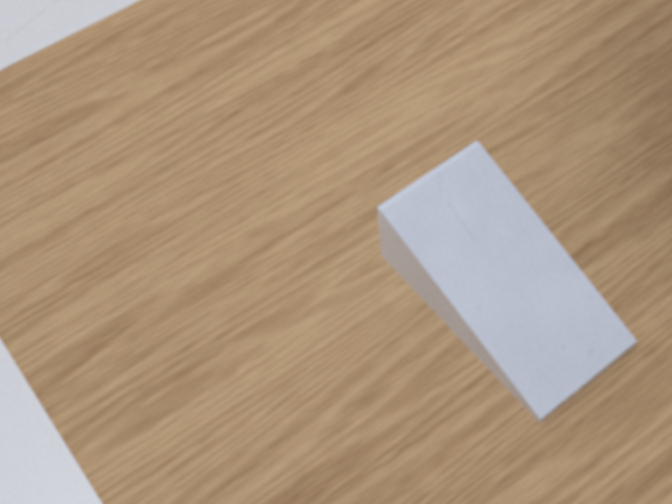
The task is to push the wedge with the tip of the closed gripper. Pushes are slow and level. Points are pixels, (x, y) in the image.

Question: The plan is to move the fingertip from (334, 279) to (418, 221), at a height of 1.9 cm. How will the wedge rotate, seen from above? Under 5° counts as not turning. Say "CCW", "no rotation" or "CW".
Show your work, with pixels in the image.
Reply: In the image, it goes mostly right.
The center of mass is at (484, 261). Projected to the push's height, it's at (485, 248).
The push's line passes above the center of mass.
Pushing right, above the center of mass, turns it clockwise.
Answer: CW
